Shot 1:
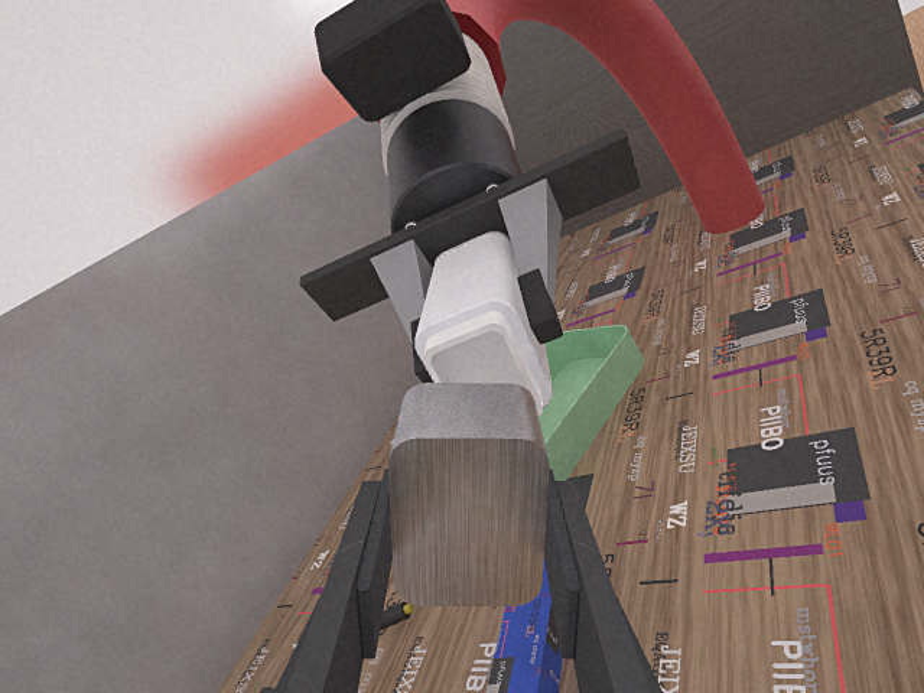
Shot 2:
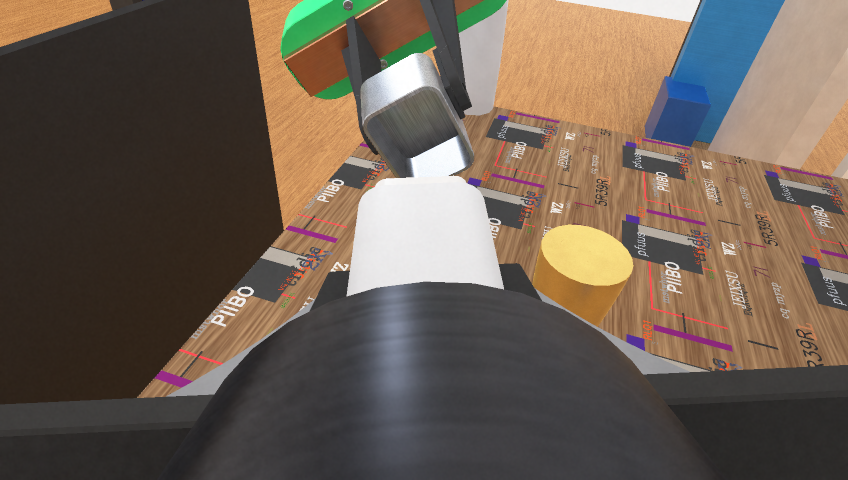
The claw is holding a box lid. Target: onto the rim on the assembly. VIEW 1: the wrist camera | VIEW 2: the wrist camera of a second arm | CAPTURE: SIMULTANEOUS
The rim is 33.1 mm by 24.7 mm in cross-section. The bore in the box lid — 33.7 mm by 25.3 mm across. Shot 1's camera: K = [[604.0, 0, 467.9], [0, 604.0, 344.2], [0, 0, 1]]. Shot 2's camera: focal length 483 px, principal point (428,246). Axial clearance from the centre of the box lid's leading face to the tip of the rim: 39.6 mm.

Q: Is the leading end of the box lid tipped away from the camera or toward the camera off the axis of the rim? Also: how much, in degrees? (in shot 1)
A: Away, 7 deg
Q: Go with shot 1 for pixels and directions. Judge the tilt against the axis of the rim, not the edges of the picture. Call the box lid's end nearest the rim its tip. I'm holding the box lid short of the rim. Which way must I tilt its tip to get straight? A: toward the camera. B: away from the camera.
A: A
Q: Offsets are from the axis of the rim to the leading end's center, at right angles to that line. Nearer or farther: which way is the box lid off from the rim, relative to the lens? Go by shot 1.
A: Nearer
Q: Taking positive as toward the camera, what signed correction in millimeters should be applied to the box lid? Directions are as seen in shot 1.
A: -4.4 mm
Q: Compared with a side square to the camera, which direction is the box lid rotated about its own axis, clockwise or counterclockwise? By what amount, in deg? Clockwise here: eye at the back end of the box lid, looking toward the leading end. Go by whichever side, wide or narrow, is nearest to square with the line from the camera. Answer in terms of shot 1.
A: 0 deg
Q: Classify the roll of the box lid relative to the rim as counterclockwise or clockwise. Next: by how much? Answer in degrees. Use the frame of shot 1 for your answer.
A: Clockwise, 25 deg
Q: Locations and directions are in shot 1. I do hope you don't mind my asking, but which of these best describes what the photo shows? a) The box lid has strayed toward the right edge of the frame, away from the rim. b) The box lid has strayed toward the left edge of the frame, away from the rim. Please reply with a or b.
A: b
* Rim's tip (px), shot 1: (484,384)
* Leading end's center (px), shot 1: (468,458)
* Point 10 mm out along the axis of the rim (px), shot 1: (483,403)
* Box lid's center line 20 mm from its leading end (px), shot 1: (468,513)
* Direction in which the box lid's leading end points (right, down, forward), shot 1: [0.00, -0.34, 0.94]
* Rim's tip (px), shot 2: (422,227)
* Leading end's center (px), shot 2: (421,144)
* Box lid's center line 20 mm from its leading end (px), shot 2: (414,114)
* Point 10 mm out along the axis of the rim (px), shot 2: (421,207)
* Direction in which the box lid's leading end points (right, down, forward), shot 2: [0.13, 0.70, -0.71]
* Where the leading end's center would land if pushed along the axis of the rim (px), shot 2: (424,212)
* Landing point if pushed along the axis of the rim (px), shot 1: (474,370)
